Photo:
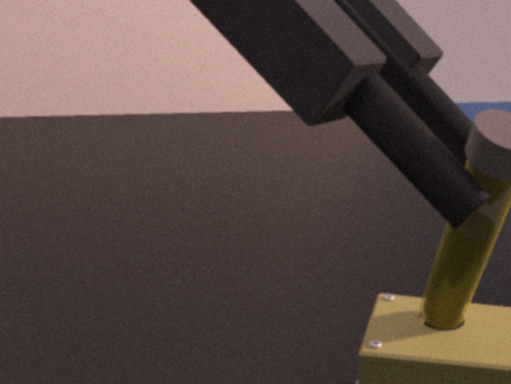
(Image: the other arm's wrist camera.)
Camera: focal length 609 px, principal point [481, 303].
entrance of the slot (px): [442, 318]
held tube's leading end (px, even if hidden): [441, 313]
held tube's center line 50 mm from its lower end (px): [474, 222]
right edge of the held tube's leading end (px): [460, 317]
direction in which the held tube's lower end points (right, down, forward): [-0.29, 0.67, 0.69]
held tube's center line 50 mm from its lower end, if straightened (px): [453, 198]
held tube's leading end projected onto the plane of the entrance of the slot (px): [440, 319]
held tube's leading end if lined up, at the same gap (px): [442, 312]
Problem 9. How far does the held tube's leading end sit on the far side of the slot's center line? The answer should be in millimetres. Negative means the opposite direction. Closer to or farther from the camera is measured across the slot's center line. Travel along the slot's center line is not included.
-1
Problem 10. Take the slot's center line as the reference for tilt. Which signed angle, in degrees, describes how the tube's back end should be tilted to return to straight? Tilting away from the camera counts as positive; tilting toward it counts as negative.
+18.0°
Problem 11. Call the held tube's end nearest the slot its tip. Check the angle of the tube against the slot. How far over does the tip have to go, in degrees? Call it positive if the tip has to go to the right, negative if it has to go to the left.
+9.9°
